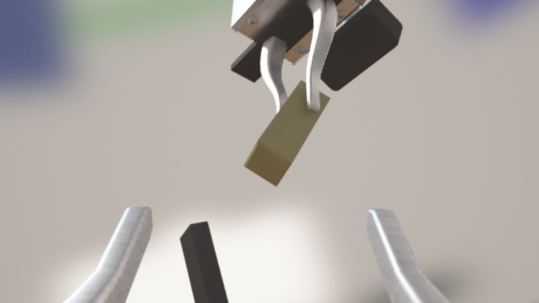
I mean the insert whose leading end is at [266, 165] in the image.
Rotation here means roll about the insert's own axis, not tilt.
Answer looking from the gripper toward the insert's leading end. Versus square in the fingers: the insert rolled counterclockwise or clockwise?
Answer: clockwise

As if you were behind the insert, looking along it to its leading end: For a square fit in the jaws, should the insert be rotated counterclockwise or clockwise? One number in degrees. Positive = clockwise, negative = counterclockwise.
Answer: -16

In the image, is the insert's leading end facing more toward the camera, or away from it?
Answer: toward

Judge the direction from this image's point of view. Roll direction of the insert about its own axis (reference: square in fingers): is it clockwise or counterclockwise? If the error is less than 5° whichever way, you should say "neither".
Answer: counterclockwise

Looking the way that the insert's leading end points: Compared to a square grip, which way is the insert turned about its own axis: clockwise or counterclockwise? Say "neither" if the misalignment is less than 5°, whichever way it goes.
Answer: clockwise
